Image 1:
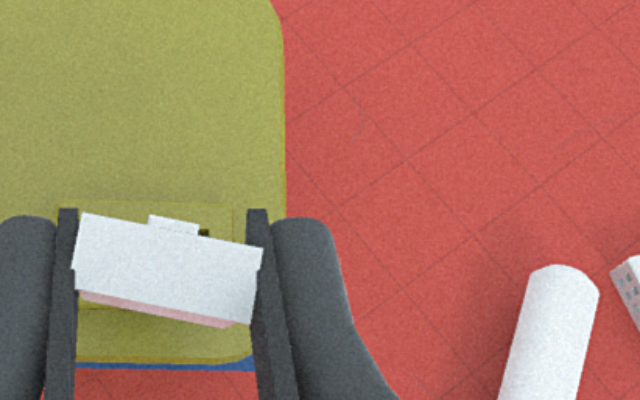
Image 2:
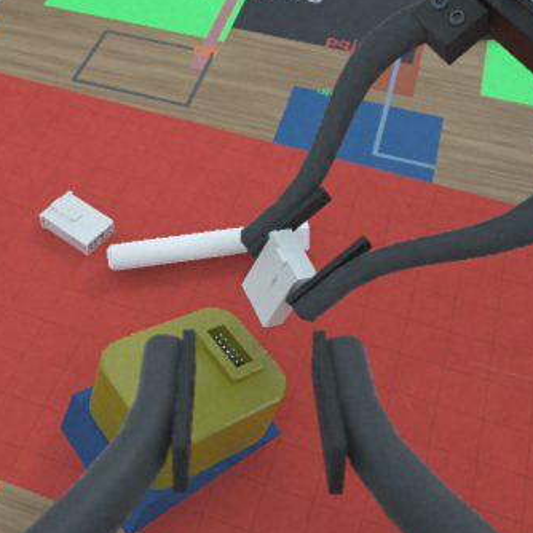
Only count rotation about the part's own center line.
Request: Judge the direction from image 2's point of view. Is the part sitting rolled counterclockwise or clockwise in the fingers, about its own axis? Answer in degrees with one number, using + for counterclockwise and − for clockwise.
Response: -11
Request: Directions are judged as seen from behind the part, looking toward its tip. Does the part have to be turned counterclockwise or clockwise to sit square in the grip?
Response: counterclockwise
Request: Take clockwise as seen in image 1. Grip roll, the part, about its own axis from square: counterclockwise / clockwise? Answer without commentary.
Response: clockwise
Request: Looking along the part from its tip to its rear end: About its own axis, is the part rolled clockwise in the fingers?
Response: no
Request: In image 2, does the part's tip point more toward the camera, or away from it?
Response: away
